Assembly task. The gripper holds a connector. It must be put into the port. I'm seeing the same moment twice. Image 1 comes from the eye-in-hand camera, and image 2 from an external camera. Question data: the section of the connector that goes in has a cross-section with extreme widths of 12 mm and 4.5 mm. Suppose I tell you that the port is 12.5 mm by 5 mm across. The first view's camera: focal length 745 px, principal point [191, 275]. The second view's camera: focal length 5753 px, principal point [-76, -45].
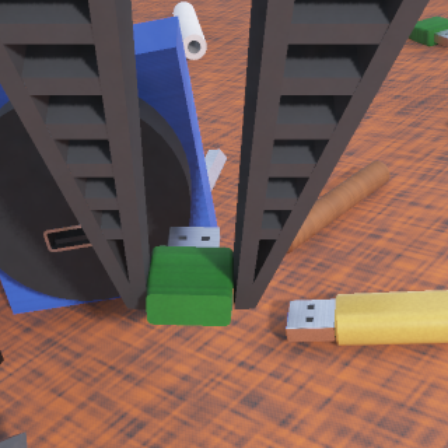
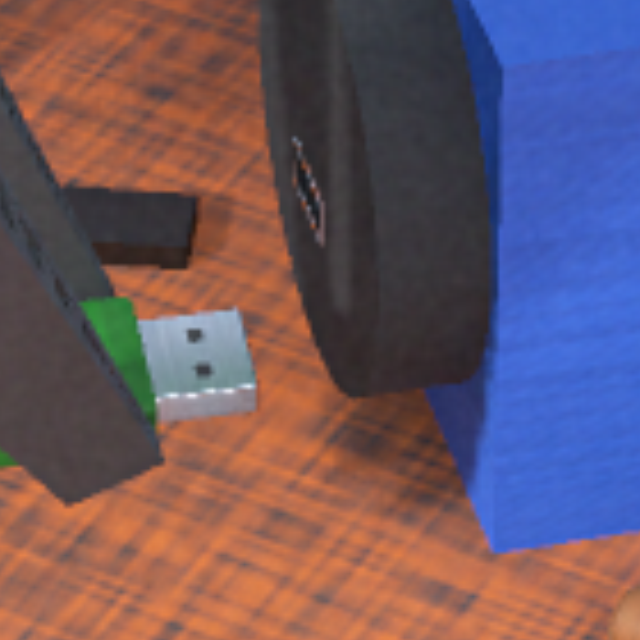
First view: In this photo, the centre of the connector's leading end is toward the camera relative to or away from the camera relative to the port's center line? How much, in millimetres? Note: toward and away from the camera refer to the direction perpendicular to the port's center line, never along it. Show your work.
The first view: tip at [195, 234], port at [71, 237]
The second view: tip at [248, 359], port at [308, 192]
Let g be the gap along the axis, d the offset away from the first view's camera, and s the offset to the right in the first view
s ≈ 30.3 mm
In the first view it looks -8.7 mm out along the axis: 0.51 g + 0.85 d - 0.13 s = -8.7
In the second view it looks 9.5 mm out along the axis: 0.98 g + 0.16 d - 0.1 s = 9.5
Solving: g = 15.2 mm, d = -14.7 mm
Final answer: toward, 14.7 mm

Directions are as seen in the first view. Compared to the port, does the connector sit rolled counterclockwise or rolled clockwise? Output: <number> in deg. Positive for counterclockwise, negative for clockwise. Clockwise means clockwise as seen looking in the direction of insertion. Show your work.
Across its tip, its midline runs from [170, 234] to [220, 235]
Matched to the port, that would run from [170, 238] to [219, 231]
So it's rolled about 10° clockwise
Final answer: -10

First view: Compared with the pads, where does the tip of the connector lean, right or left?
right

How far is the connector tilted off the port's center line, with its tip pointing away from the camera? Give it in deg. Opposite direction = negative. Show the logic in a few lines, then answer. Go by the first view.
If it were straight, the connector would be seen about 29° from end-on
It's seen about 30° from end-on
Its rear end leans 30 - 29 = 1° away from the camera, so its tip points toward the camera
Final answer: -1

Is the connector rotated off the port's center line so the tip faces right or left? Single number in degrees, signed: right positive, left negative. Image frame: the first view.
3

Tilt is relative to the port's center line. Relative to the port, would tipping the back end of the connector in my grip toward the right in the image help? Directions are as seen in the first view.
Yes
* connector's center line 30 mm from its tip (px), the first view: [189, 306]
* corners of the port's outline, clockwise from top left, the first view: [46, 233], [92, 225], [97, 242], [51, 249]
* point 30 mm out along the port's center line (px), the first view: [54, 301]
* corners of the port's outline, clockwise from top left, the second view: [295, 145], [321, 206], [321, 240], [296, 178]
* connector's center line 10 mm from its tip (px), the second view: [161, 370]
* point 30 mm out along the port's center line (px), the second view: [60, 229]
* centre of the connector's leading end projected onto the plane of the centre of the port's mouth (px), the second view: [379, 339]
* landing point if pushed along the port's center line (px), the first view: [194, 205]

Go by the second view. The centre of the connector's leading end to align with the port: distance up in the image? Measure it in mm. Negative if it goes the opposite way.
18.1

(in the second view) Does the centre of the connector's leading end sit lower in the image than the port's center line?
yes
